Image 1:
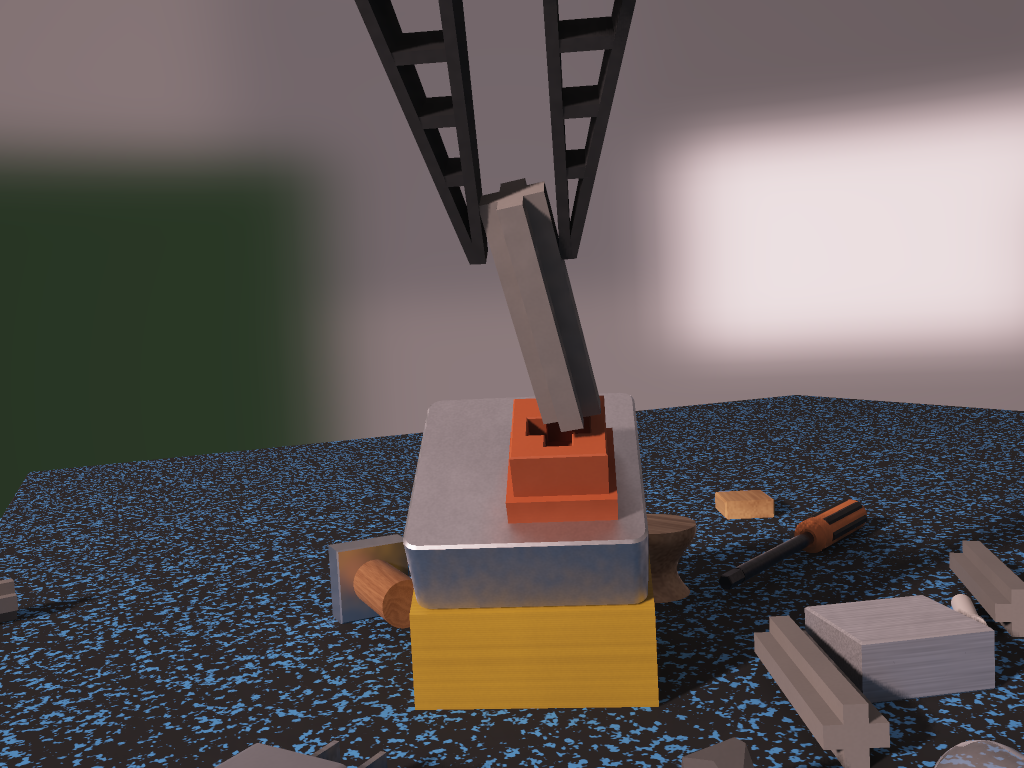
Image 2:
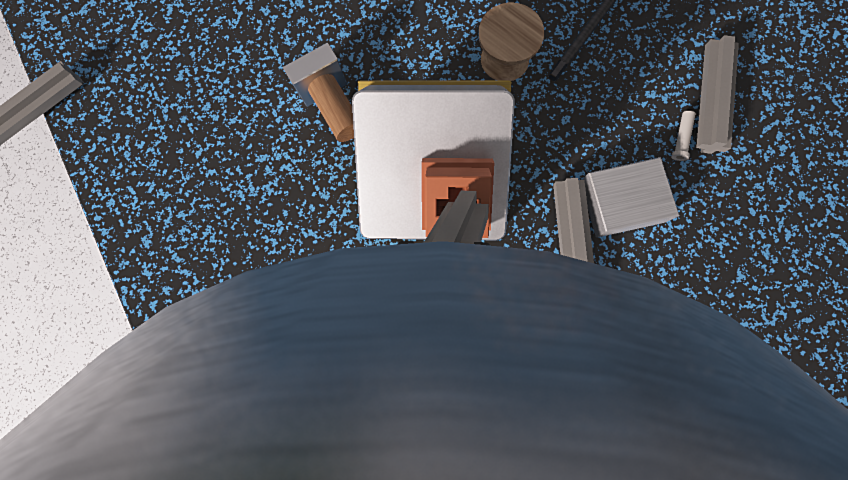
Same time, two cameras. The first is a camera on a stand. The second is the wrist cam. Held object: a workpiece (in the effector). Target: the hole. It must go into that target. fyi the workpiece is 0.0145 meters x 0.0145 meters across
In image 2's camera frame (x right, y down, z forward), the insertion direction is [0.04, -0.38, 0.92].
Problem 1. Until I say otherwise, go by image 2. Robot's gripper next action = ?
Swing the workpiece's back end 9.4° to the right and 3.4° further from the camera, pivoting on its tip. Shift the workpiece 3.7 mm to the left. Then guide it straight in.
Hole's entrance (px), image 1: [558, 425]
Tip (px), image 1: [572, 412]
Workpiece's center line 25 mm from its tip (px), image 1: [548, 328]
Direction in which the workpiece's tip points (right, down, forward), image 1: [0.26, 0.80, 0.54]
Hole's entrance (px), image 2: [457, 208]
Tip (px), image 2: [468, 210]
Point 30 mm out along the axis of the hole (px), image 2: [459, 239]
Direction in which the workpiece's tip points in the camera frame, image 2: [0.20, -0.34, 0.92]
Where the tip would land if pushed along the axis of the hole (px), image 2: [467, 207]
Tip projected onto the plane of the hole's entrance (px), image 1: [572, 423]

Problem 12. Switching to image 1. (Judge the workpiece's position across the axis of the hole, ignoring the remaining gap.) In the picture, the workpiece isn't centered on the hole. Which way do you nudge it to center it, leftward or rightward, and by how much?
Leftward, 3.6 mm

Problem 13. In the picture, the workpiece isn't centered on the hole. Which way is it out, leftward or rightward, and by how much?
Rightward, 3.6 mm
